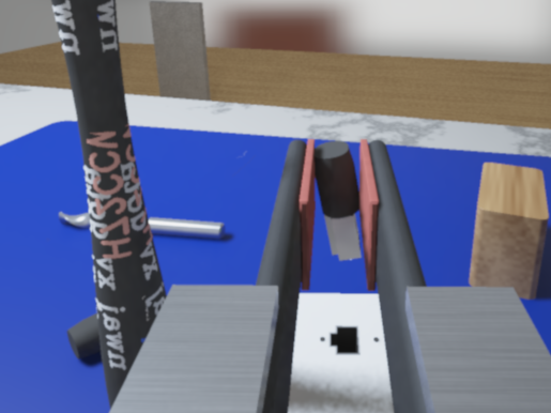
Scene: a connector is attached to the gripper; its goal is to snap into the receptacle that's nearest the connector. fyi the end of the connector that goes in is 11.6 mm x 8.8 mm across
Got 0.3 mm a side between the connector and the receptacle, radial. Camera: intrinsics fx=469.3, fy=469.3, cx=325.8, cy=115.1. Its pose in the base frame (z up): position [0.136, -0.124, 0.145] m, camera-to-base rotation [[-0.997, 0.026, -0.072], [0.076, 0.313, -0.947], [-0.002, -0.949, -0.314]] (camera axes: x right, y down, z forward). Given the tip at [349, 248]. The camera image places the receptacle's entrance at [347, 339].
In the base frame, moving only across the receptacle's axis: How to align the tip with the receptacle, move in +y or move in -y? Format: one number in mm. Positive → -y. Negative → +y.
4.5

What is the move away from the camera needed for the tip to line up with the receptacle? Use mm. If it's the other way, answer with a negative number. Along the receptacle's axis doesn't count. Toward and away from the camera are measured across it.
4.5

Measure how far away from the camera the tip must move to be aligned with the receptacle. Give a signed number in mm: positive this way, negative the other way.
4.5

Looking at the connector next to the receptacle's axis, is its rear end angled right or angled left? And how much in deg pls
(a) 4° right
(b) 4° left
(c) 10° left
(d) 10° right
c
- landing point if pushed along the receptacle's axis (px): [348, 350]
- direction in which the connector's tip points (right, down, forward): [0.18, 0.93, 0.32]

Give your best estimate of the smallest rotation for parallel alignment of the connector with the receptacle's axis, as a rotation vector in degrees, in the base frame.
[0, -10, 0]
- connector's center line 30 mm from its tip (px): [333, 161]
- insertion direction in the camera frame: [0.00, 0.95, 0.31]

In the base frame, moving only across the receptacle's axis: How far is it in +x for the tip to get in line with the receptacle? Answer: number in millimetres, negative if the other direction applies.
-0.2

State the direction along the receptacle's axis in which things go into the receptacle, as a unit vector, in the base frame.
[0.00, 0.00, -1.00]
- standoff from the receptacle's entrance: 40.0 mm
